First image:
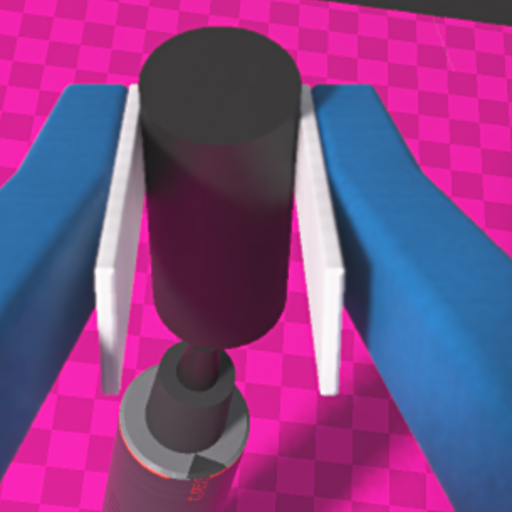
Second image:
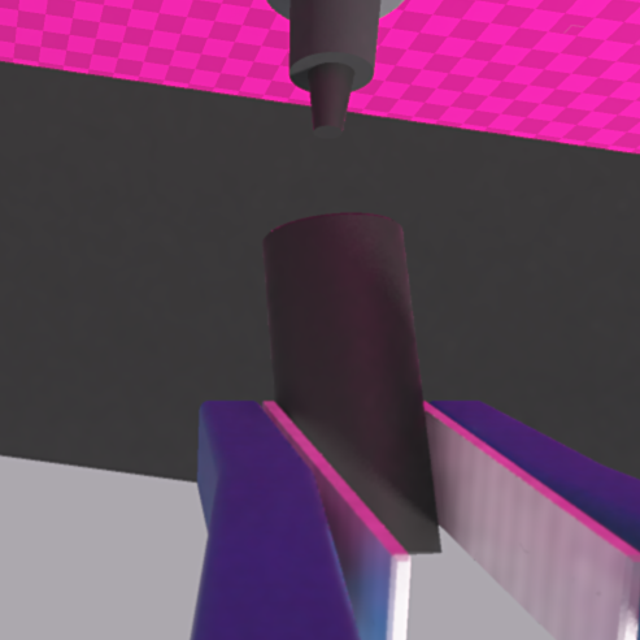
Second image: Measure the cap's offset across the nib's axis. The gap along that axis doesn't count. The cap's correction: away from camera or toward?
Away from the camera.
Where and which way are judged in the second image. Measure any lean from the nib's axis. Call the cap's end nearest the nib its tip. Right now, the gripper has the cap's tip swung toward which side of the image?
Left
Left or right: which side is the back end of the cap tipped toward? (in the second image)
Right
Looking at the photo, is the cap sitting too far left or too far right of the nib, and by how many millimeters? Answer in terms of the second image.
Too far right, 1 mm
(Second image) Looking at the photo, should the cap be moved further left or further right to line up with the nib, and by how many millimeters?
Further left, 1 mm
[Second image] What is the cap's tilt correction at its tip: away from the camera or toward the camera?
The tip needs 3° away from the camera.
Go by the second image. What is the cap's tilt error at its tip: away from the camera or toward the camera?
The tip is off by 3° toward the camera.
